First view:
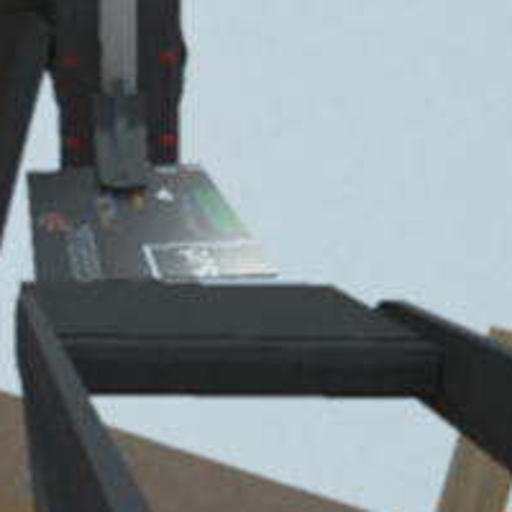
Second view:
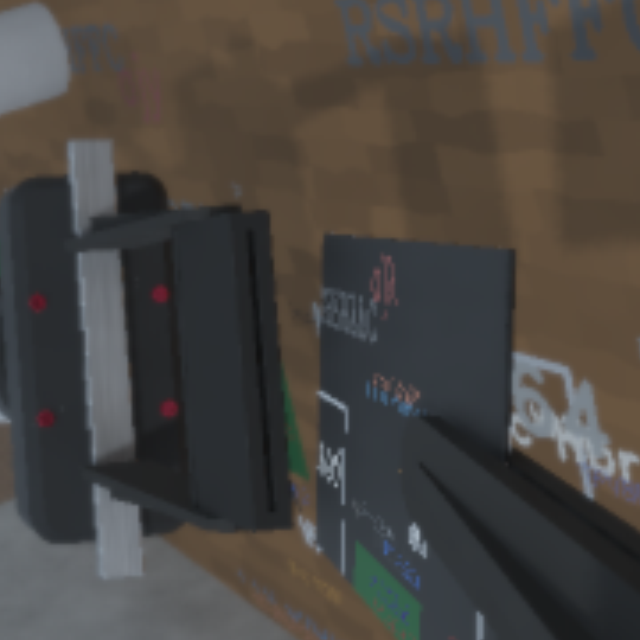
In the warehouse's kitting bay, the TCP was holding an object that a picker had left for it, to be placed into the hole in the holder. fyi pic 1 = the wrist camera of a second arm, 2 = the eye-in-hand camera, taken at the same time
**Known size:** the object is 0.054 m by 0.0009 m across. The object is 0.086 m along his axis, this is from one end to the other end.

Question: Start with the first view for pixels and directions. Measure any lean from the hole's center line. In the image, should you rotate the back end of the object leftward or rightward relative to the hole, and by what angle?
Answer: Leftward, 5°
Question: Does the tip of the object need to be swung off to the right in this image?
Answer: Yes.
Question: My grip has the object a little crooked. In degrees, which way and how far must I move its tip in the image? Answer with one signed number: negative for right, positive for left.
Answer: -5°
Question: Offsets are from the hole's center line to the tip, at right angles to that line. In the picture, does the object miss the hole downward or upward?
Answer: It misses downward in the picture.
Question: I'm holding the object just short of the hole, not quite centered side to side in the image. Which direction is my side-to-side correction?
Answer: Leftward.
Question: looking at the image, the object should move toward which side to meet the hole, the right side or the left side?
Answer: the left side
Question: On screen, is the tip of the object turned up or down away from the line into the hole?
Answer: down
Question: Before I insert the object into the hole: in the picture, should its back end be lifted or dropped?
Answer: Dropped
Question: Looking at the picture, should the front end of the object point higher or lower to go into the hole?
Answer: higher
